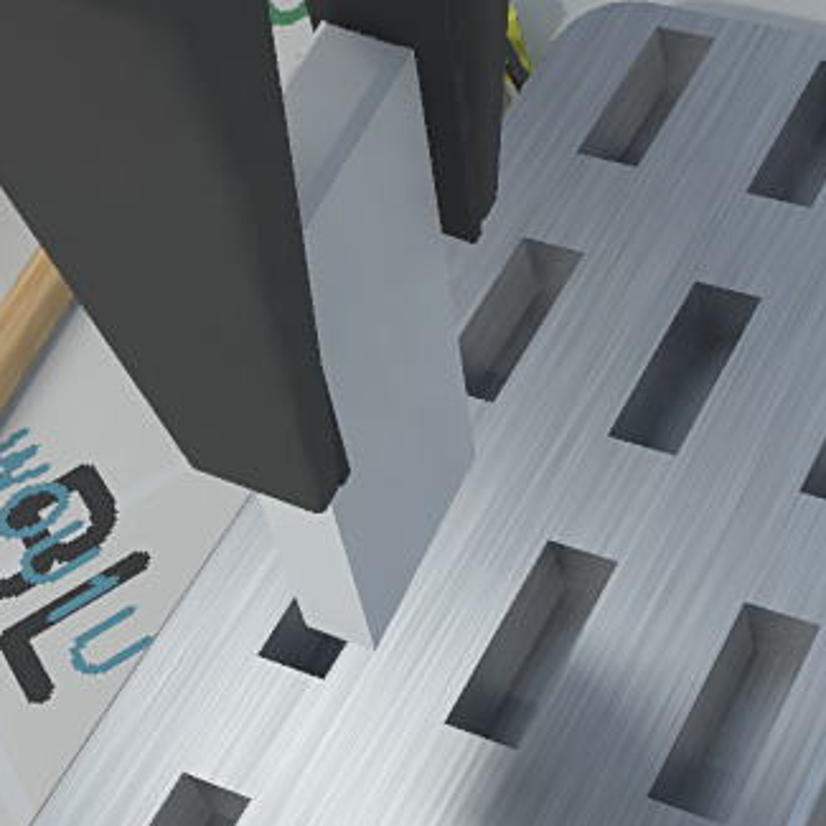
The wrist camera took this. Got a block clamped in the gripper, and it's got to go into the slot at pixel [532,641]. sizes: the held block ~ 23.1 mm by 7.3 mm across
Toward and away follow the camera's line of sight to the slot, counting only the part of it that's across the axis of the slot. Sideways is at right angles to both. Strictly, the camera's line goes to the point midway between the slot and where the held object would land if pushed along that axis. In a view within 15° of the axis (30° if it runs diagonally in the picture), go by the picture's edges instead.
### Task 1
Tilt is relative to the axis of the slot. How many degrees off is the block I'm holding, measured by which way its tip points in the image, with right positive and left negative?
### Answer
-6°

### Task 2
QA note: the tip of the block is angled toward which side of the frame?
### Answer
Left

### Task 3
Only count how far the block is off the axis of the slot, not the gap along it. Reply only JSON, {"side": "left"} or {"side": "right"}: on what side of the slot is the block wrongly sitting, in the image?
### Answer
{"side": "left"}

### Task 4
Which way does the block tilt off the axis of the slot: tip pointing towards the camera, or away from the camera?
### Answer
away

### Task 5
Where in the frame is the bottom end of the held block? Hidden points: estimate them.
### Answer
(394, 543)

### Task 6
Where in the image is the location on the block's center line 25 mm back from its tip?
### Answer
(361, 412)

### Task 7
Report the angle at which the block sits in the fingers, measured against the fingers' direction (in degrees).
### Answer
0

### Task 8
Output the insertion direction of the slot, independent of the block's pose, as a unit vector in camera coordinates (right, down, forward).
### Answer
[0.15, 0.56, 0.82]

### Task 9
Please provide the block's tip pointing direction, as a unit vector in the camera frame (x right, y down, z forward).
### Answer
[-0.01, 0.46, 0.89]

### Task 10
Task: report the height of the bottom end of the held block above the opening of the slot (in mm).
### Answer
22

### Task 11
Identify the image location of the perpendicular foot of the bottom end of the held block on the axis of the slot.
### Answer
(487, 528)

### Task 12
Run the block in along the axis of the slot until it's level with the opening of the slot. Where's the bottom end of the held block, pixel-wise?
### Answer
(448, 654)

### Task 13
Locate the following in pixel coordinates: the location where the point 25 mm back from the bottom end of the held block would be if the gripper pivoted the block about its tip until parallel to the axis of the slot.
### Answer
(318, 387)

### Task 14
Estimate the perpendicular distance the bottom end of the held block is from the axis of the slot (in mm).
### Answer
9
